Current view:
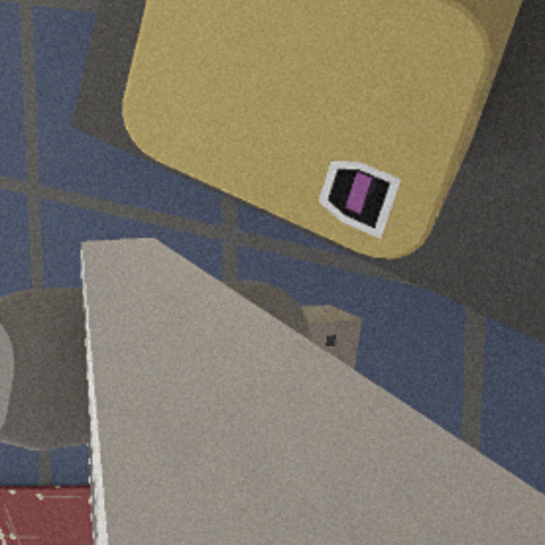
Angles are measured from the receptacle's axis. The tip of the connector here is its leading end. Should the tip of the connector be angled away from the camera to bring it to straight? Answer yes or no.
no
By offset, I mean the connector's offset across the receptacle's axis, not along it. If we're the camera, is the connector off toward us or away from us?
toward us
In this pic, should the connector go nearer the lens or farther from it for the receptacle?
Farther
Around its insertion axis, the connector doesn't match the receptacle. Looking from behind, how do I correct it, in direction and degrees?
Clockwise by 14°
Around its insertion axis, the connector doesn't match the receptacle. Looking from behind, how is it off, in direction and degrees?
Counter-clockwise by 14°
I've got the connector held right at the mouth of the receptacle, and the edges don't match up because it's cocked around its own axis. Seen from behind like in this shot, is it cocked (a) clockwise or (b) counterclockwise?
b
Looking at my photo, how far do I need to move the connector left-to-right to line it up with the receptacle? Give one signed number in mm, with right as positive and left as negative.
-5.9 mm
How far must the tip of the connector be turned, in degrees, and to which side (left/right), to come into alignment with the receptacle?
27 degrees, left
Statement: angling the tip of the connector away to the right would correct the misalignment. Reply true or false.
false
